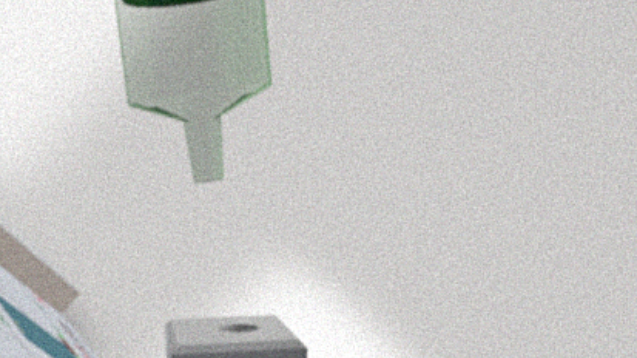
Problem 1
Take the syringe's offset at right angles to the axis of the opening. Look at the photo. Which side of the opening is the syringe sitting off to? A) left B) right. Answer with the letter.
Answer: A
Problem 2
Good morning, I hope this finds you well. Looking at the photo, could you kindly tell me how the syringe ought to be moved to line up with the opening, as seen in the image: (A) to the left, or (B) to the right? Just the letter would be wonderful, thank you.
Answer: B
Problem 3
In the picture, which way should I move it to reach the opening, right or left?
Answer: right
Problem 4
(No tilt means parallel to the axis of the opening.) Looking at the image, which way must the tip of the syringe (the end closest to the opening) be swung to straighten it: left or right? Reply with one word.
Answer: left
